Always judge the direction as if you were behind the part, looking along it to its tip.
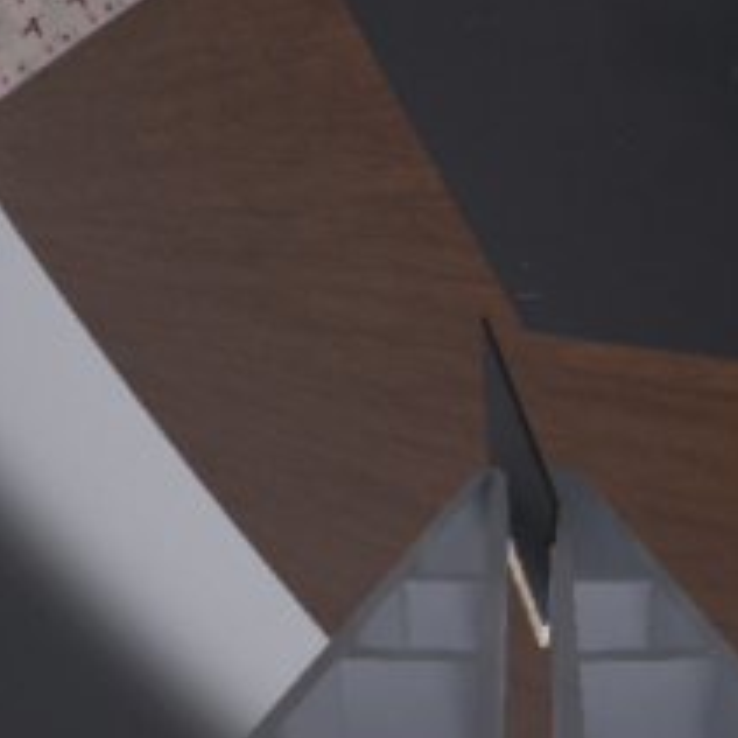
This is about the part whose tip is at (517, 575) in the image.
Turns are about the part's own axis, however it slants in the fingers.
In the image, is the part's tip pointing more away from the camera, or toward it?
Away
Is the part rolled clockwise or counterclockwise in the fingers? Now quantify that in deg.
Counterclockwise, 19 degrees
